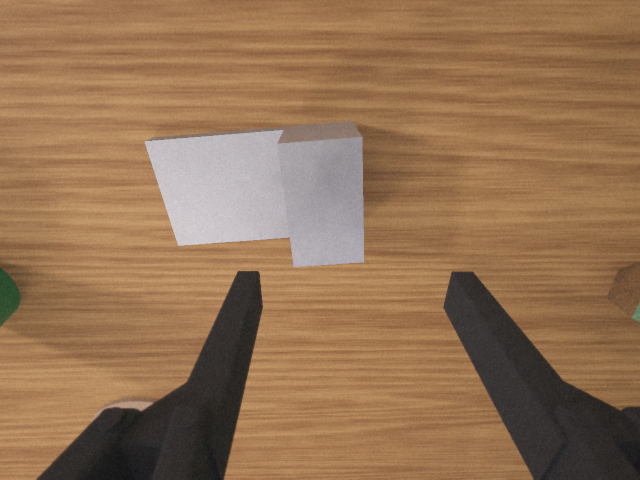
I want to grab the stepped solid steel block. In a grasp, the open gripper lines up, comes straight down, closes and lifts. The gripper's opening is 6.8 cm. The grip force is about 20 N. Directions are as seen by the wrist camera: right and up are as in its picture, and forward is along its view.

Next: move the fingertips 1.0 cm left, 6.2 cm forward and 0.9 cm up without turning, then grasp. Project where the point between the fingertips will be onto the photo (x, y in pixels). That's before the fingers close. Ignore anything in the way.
[324, 256]

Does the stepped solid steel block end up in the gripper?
No.

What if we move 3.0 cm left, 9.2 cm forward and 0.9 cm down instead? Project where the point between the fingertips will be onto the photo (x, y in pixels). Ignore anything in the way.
[292, 282]

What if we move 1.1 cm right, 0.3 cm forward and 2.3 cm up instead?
[383, 228]

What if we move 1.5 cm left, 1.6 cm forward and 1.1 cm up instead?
[314, 258]

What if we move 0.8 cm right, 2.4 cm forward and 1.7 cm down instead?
[367, 319]

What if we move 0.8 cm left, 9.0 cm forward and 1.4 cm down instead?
[326, 290]

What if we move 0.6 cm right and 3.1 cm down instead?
[371, 376]

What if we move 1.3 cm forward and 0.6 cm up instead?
[349, 270]

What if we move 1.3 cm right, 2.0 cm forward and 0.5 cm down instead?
[379, 295]
